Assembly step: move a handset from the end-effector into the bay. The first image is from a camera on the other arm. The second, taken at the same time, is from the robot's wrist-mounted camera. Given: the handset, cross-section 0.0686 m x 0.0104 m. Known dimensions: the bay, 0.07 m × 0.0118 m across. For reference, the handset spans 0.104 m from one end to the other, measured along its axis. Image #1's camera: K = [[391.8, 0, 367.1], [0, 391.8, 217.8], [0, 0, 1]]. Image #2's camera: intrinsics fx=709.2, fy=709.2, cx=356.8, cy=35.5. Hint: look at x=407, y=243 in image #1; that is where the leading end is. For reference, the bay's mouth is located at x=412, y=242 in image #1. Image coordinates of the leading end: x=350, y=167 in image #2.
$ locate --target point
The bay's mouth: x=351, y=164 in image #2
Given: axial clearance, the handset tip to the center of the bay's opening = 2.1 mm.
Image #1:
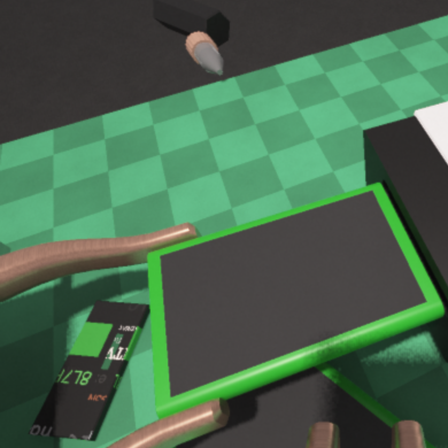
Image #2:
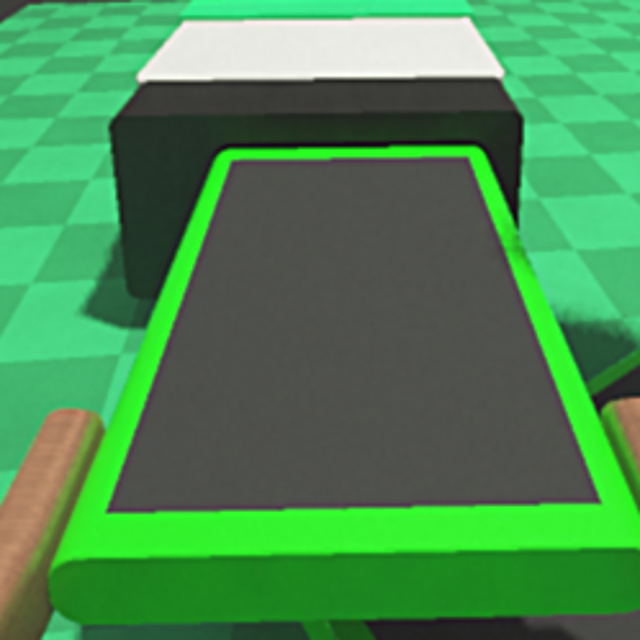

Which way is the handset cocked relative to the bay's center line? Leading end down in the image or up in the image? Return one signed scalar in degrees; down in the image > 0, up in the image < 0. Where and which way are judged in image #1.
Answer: 0
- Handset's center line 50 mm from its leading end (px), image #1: x=294, y=281
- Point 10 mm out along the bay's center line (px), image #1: x=390, y=249
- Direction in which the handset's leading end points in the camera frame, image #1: [0.94, -0.30, 0.18]
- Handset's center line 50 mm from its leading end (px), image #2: x=351, y=288
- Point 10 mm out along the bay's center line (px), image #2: x=351, y=182
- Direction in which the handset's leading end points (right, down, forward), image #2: [-0.01, -0.27, 0.96]
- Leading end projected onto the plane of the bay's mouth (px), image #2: x=350, y=163
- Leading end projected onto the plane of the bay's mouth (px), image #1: x=412, y=241
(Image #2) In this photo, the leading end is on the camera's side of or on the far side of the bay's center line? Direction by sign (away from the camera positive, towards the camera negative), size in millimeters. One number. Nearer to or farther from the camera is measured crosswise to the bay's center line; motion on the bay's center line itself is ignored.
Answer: -0.1
